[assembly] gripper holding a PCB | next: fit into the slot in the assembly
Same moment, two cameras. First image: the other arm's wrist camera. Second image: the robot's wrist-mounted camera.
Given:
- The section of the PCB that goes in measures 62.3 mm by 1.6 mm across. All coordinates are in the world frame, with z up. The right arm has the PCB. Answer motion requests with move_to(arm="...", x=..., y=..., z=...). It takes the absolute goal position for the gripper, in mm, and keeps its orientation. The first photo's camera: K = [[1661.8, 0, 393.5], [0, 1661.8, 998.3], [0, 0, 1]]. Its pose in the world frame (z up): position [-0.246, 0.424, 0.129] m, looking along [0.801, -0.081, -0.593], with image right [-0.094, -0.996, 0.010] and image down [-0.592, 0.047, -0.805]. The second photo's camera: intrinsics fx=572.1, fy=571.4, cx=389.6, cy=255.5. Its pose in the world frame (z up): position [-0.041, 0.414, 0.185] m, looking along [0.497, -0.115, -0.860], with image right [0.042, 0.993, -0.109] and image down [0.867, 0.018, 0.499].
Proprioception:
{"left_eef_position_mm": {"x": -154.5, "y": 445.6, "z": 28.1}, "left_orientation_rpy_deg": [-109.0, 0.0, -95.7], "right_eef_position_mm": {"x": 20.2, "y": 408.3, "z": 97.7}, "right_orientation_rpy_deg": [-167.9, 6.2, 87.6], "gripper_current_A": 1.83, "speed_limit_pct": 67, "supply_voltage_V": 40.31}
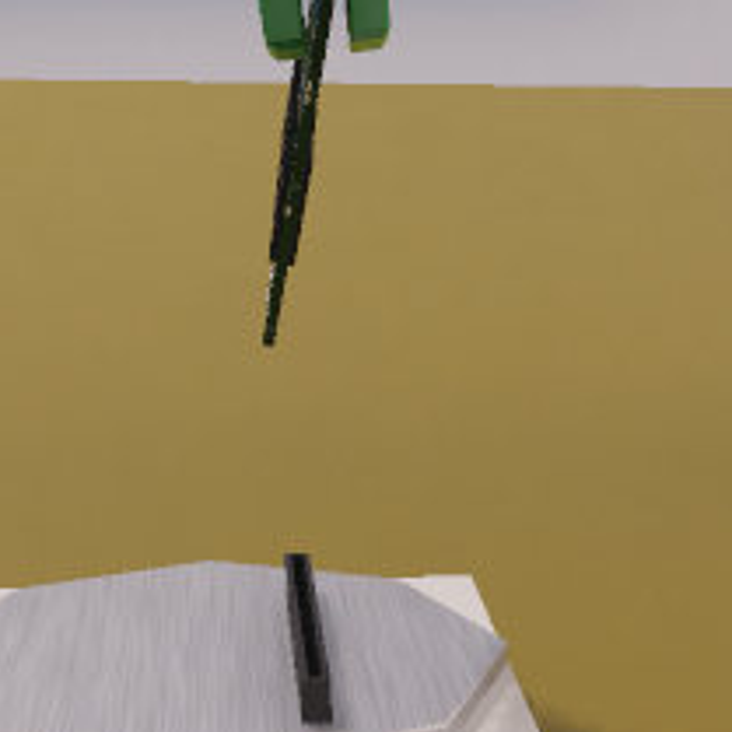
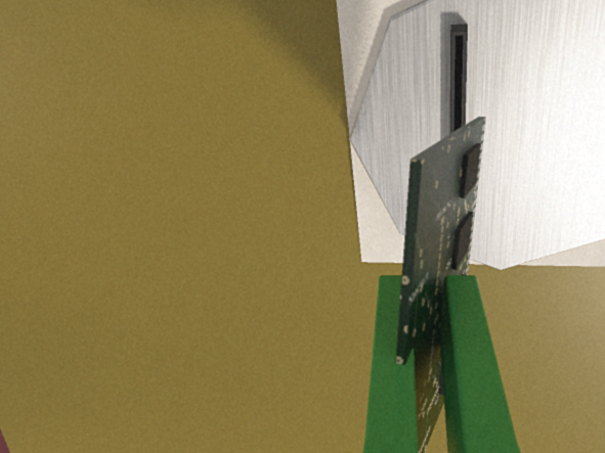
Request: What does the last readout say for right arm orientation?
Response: [-167.9, 6.2, 87.6]

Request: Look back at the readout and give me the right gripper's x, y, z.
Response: {"x": 20.2, "y": 408.3, "z": 97.7}
